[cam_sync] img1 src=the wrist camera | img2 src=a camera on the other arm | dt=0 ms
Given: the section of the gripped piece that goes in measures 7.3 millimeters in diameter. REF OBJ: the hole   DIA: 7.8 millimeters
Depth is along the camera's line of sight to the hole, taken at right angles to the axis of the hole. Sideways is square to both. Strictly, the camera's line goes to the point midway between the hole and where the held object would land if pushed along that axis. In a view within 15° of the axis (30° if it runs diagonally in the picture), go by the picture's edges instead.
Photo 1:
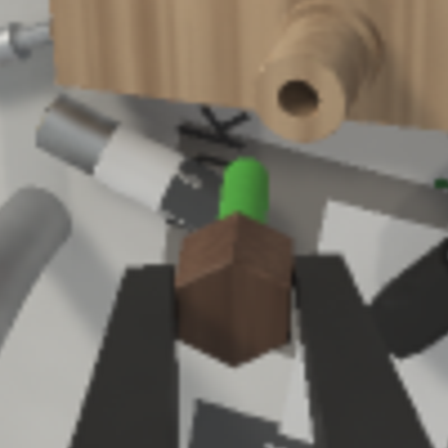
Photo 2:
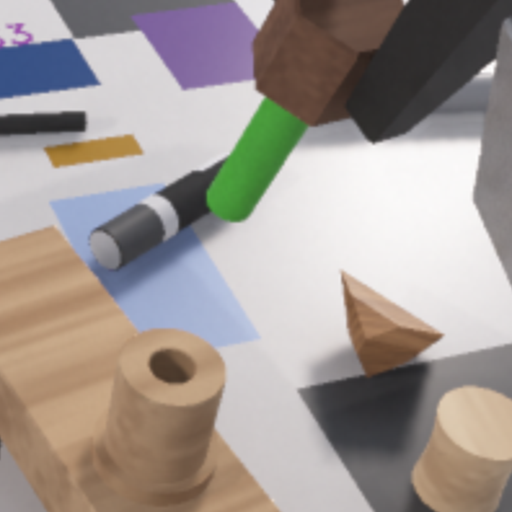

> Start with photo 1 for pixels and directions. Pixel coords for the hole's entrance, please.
(298, 99)
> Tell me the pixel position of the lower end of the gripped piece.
(246, 179)
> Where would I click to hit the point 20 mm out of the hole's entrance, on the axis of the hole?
(267, 149)
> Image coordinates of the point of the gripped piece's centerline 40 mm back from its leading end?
(233, 310)
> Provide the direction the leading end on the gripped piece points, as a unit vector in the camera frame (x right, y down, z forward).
[0.06, -0.24, 0.97]
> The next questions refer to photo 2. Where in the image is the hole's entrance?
(172, 365)
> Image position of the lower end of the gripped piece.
(229, 202)
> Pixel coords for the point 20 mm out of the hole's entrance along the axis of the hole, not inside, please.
(191, 279)
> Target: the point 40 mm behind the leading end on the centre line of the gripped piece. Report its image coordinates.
(348, 13)
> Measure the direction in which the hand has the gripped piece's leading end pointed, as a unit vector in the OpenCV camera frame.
[-0.23, 0.58, 0.78]
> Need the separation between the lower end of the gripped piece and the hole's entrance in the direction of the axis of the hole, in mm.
35.7 mm
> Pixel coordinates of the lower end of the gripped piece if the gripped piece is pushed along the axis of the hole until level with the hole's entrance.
(191, 365)
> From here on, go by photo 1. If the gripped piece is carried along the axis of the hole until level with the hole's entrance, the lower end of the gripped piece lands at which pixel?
(304, 85)
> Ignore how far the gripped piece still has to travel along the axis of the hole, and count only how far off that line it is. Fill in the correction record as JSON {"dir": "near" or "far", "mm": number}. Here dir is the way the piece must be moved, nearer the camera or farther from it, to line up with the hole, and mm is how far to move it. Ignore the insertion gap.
{"dir": "far", "mm": 3.2}
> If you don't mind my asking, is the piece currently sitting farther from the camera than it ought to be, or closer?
closer
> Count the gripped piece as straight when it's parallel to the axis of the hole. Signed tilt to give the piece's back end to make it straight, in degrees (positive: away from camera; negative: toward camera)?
+11°
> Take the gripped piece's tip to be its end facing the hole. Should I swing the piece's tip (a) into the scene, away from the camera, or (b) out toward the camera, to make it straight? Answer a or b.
b
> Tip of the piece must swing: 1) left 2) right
2
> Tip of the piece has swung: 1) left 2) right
1
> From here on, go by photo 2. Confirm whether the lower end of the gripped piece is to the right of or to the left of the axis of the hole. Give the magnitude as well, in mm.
right, 3.1 mm
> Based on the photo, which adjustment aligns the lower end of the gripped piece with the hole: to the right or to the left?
left
